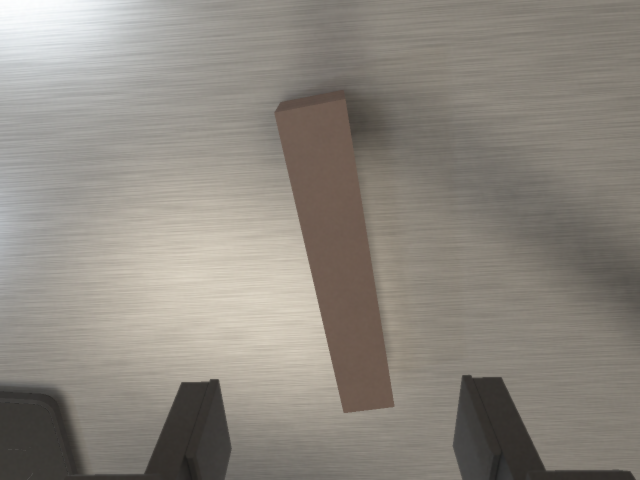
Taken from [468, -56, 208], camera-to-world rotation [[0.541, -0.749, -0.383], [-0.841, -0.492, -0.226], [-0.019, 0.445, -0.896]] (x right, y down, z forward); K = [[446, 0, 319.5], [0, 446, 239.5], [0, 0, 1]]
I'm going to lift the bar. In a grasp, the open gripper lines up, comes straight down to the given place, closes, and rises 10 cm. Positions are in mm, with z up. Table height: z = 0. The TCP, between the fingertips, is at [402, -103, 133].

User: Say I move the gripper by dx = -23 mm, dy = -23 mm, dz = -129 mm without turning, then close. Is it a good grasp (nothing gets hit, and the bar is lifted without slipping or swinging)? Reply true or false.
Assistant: true

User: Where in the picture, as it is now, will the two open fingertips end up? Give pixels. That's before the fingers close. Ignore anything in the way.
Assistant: [296, 261] and [398, 259]
